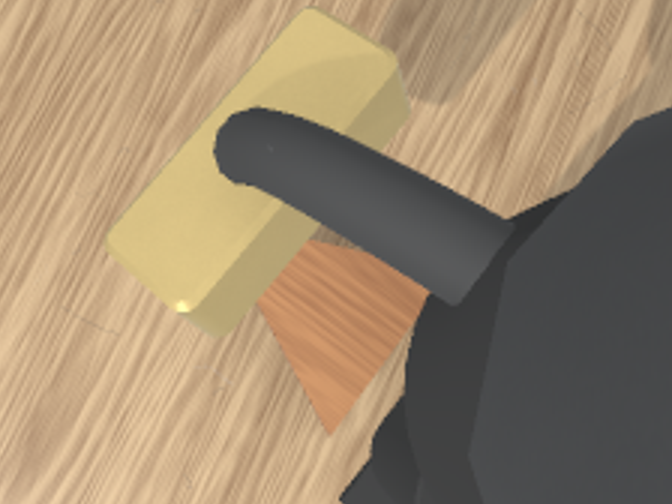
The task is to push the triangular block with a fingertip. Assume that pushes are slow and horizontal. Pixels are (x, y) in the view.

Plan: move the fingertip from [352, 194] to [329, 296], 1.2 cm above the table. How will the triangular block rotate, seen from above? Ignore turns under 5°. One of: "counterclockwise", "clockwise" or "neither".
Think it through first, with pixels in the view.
In the view, it goes mostly down.
The center of mass is at [326, 308].
The push's line passes through the center of mass.
Pushing down, through the center of mass, slides it with almost no turn.
Answer: neither
